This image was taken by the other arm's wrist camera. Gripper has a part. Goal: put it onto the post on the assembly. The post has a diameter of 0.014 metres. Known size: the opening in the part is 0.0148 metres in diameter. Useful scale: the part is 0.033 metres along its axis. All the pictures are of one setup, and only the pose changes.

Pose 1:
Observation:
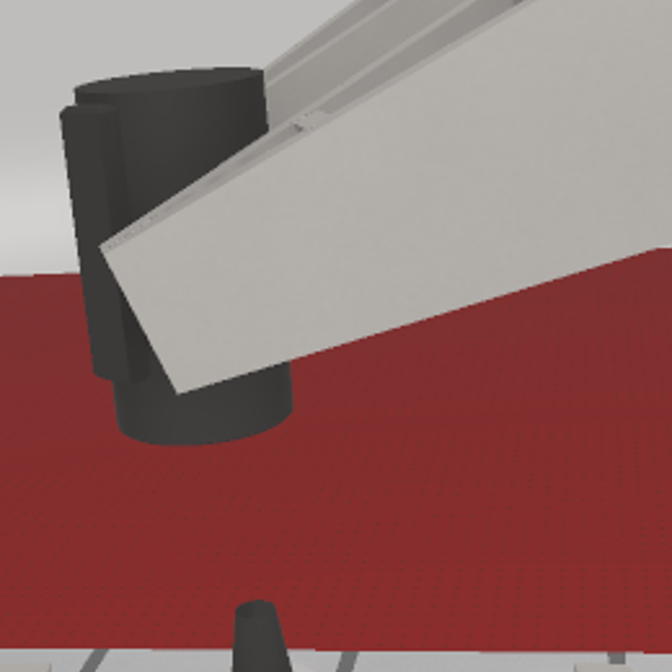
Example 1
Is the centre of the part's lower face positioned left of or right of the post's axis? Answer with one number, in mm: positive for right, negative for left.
-2.9

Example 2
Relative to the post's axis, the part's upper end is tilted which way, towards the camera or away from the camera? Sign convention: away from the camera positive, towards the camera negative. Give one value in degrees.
0.0

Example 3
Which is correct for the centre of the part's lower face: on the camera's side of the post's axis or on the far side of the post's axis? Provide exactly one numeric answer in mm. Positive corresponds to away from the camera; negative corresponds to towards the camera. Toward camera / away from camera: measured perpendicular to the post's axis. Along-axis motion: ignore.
2.1
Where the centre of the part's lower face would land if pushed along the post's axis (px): (226,603)

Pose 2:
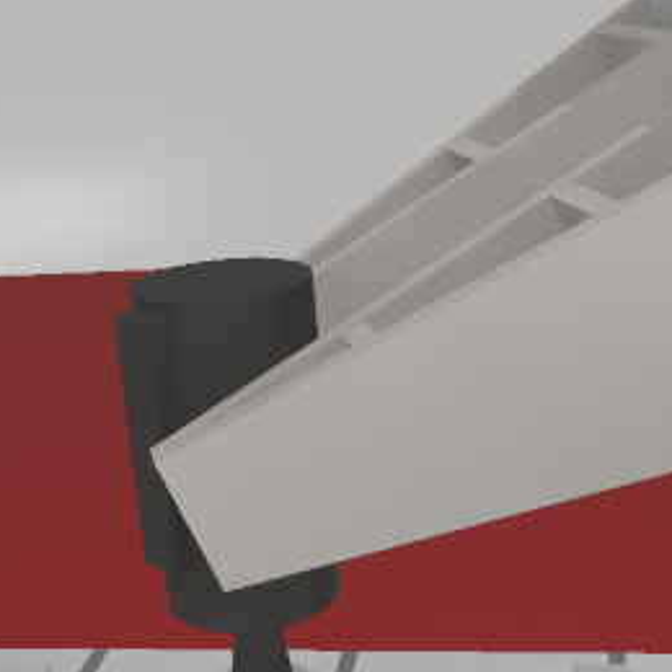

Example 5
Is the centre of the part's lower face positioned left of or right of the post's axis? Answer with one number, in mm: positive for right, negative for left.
0.0

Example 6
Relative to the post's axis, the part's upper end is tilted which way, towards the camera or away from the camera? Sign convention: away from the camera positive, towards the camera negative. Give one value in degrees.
0.0

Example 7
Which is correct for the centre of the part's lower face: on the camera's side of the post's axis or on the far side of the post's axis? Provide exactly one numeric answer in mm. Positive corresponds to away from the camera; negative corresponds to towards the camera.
0.0
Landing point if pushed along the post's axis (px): (255,609)

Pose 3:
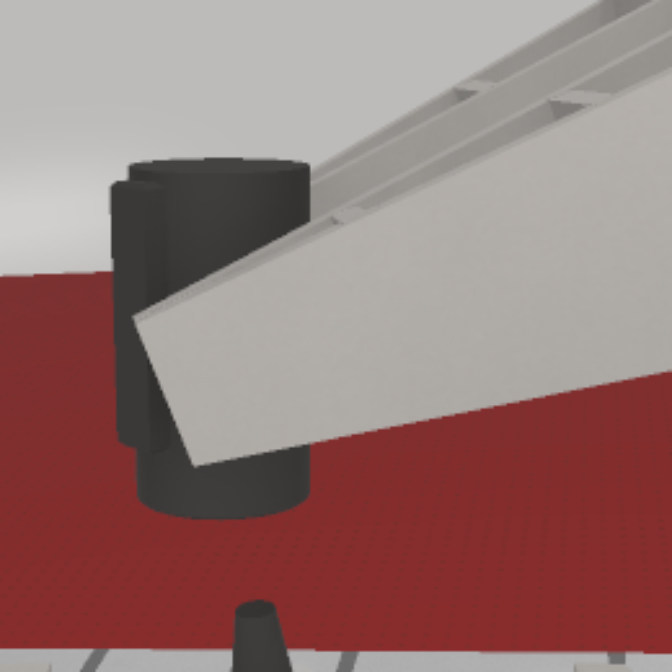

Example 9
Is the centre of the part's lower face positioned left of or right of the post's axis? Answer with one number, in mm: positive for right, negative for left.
-2.0

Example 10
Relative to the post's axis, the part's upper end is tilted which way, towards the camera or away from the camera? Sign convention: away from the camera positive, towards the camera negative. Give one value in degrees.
4.0

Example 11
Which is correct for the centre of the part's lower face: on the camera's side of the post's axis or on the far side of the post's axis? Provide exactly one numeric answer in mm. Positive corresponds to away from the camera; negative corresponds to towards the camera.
2.6
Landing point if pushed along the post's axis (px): (235,600)

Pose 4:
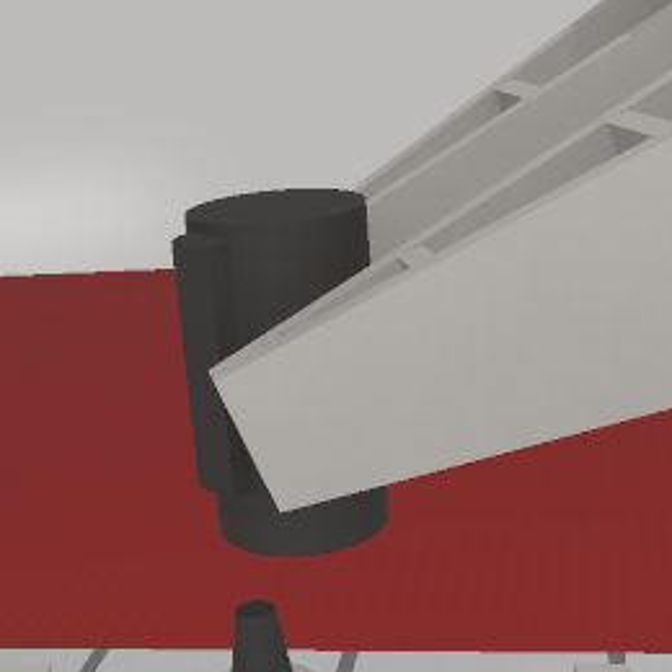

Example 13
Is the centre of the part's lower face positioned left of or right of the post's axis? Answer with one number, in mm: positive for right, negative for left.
5.9

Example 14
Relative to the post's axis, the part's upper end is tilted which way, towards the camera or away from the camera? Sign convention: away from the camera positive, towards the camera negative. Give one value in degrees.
0.0

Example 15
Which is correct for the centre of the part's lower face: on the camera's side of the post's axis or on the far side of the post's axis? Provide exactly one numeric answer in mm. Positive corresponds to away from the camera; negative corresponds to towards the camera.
3.5
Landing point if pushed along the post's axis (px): (310,588)

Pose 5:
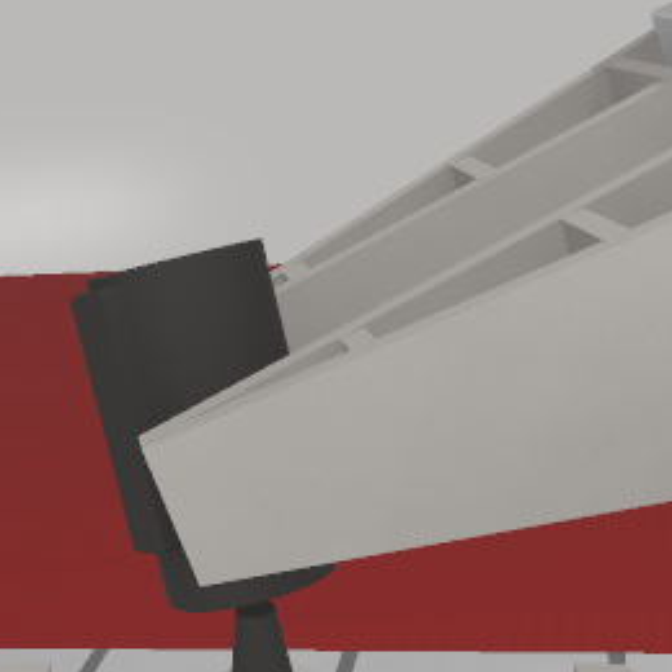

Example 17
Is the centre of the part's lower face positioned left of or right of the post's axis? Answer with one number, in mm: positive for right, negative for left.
0.2

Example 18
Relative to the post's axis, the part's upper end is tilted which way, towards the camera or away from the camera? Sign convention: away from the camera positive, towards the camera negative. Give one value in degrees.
10.8

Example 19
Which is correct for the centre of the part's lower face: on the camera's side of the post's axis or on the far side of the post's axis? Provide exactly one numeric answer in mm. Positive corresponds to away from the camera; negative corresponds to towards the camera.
-2.3
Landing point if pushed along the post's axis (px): (257,618)

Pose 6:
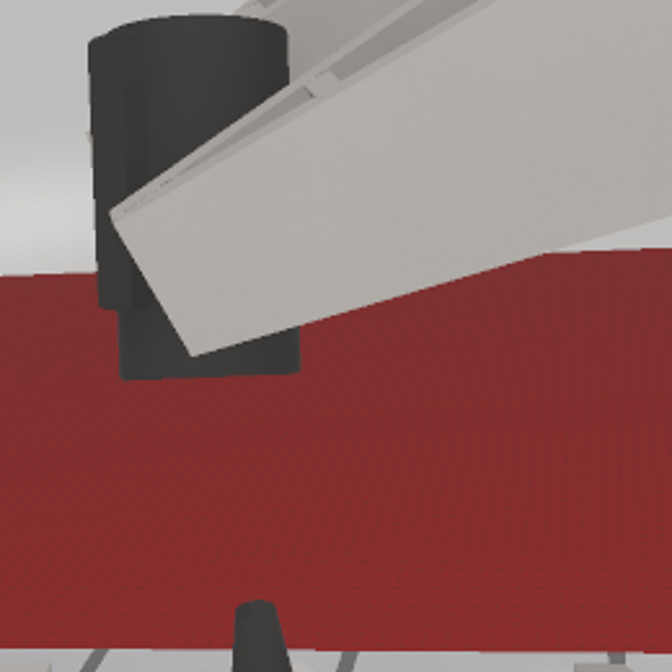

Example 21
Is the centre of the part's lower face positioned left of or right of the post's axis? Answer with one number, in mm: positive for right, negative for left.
-2.0

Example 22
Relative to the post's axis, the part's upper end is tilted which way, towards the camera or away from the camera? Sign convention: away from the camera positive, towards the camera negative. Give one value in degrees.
16.7

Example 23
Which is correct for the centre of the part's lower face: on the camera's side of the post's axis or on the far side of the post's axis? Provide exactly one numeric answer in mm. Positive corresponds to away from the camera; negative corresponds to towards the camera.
-0.1
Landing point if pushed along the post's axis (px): (236,611)

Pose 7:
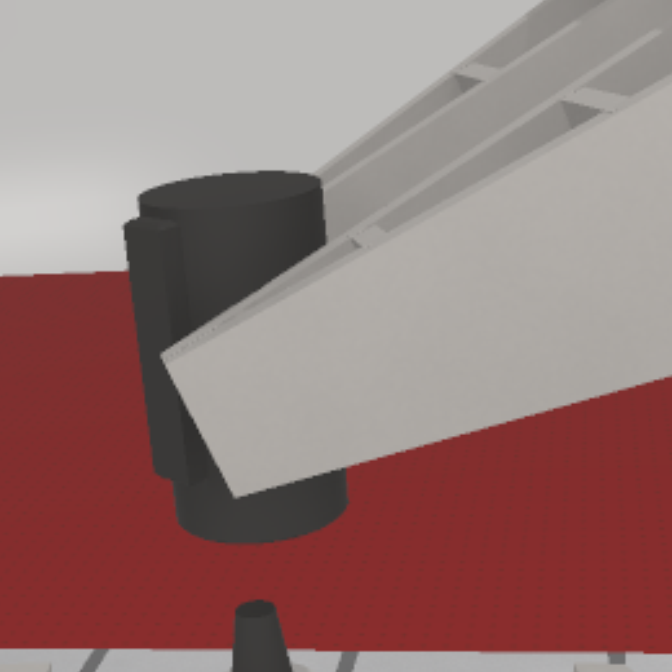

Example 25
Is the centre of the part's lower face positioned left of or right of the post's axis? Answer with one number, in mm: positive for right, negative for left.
1.8

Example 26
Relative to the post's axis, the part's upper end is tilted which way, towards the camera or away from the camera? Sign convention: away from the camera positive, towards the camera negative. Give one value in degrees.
-0.7

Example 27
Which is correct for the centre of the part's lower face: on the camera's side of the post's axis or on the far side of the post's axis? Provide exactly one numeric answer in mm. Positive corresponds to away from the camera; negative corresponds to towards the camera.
2.6
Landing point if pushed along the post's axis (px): (271,596)

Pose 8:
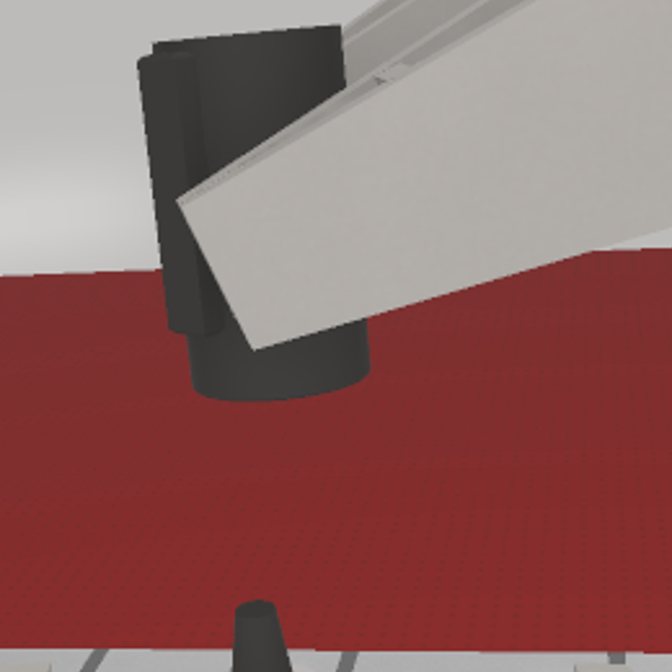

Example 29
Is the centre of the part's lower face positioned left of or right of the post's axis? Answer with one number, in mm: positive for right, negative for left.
5.0

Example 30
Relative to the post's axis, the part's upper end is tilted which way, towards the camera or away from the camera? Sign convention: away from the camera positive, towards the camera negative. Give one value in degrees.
3.6

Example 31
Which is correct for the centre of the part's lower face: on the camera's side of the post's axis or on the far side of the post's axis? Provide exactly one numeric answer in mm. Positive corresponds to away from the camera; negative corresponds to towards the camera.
0.5
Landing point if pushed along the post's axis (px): (302,601)
